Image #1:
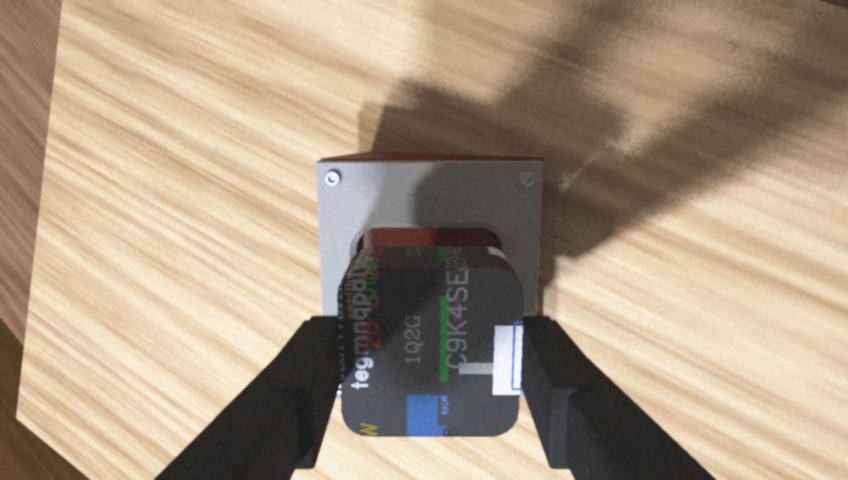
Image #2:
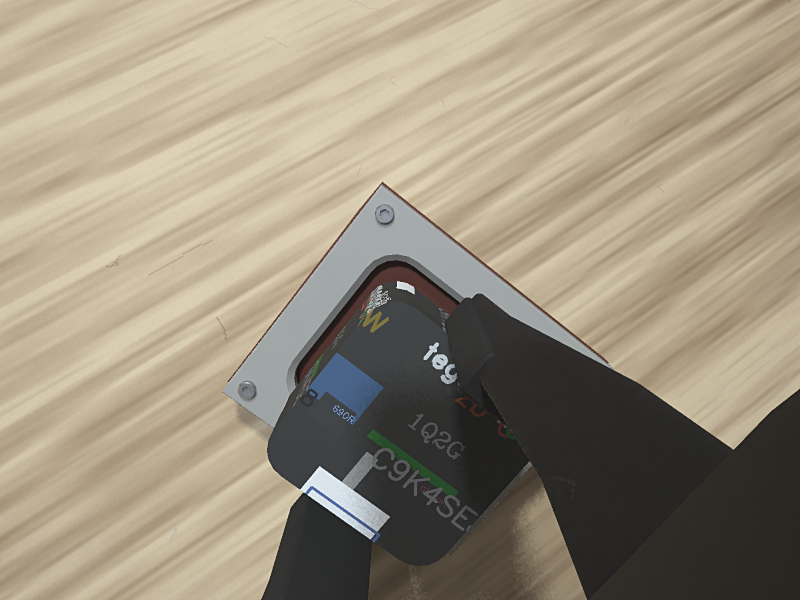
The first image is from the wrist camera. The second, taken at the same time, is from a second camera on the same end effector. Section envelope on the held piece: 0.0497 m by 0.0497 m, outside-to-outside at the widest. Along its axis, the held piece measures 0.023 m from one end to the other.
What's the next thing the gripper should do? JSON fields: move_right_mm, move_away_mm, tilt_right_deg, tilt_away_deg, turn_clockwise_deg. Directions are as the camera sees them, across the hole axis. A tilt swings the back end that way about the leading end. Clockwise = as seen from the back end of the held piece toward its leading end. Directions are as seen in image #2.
{"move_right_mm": -0.3, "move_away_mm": 0.0, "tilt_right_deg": 0, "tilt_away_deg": 0, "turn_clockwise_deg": 0}
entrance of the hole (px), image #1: [429, 299]
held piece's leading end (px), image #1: [429, 323]
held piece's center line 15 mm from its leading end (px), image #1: [430, 343]
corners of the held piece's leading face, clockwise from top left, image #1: [347, 246], [511, 246], [506, 396], [352, 396]
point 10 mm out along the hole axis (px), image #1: [429, 309]
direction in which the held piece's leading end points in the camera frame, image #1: [0.00, -0.23, 0.97]
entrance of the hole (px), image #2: [405, 372]
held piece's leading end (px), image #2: [407, 402]
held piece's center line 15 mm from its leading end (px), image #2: [407, 425]
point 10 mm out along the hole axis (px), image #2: [405, 383]
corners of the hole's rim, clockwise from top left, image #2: [390, 249], [530, 358], [419, 486], [281, 386]
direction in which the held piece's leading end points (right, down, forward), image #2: [0.00, -0.22, 0.98]
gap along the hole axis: 24 mm
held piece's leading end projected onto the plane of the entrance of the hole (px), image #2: [406, 372]
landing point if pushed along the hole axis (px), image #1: [428, 299]
